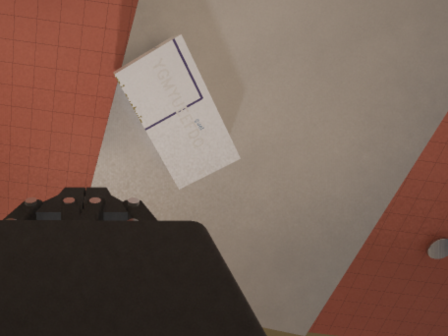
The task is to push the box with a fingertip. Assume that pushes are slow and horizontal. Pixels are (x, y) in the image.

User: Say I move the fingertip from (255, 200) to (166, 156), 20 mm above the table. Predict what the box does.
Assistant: It slides, and turns clockwise by about 30° (seen from above).

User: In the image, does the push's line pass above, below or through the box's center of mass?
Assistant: Below it

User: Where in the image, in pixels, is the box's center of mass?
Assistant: (175, 114)
